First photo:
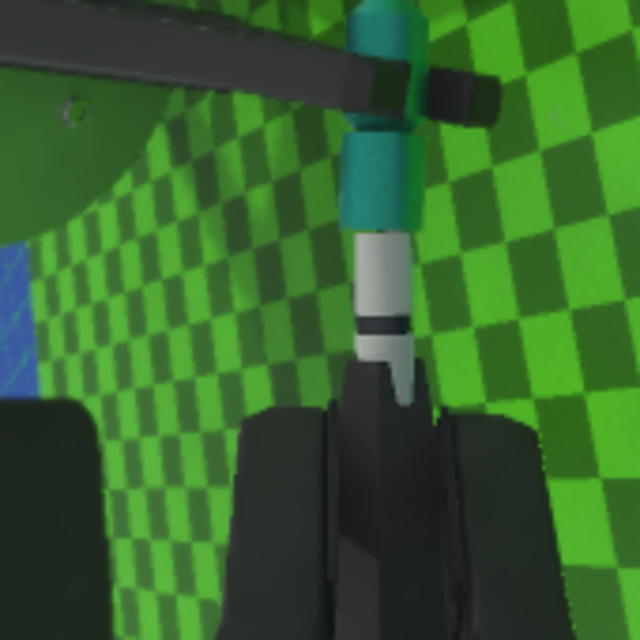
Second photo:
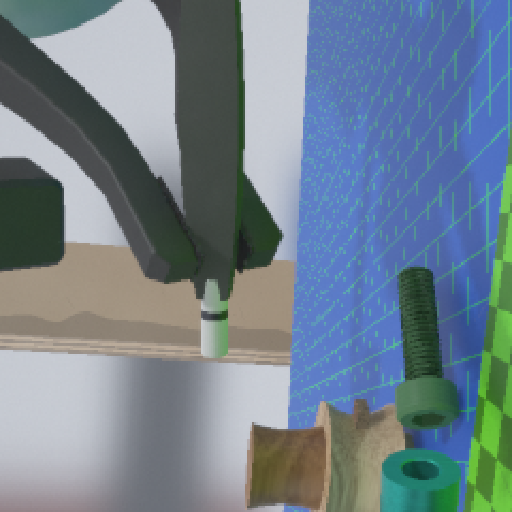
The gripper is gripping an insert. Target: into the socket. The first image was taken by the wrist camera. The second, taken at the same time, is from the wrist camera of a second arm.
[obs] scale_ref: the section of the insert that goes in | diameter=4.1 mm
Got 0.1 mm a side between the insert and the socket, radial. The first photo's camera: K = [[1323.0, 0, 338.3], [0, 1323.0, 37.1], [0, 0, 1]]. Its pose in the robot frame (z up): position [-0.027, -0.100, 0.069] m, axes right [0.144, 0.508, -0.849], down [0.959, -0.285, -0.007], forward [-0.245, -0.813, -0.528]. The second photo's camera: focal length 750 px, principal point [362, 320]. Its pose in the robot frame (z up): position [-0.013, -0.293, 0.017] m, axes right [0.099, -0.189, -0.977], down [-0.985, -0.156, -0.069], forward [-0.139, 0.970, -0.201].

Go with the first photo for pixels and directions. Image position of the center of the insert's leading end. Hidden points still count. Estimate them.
[382, 233]
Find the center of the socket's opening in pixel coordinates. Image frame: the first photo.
[381, 229]
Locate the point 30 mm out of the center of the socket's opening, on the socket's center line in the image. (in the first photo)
[371, 530]
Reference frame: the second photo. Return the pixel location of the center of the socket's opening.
[421, 468]
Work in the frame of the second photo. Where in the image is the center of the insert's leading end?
[214, 354]
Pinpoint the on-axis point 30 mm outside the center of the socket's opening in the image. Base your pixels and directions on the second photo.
[439, 202]
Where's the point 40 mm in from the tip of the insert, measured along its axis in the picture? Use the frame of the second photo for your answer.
[212, 74]
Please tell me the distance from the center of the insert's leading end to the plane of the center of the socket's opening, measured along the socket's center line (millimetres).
0.3 mm
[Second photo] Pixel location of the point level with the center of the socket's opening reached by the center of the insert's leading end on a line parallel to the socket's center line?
[214, 355]
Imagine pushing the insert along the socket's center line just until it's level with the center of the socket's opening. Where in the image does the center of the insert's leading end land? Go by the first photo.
[383, 229]
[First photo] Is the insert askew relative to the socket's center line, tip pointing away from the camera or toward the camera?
away
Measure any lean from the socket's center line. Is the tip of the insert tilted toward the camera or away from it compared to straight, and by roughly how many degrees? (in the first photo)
Away from the camera, 1.8°
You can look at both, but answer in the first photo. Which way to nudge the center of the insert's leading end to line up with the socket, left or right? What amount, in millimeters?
left, 0.2 mm
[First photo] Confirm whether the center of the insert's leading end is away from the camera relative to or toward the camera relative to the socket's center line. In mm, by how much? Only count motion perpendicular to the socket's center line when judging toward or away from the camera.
toward, 42.3 mm
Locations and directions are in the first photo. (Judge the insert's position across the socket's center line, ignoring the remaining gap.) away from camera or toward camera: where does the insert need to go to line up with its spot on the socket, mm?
away from camera, 42.3 mm
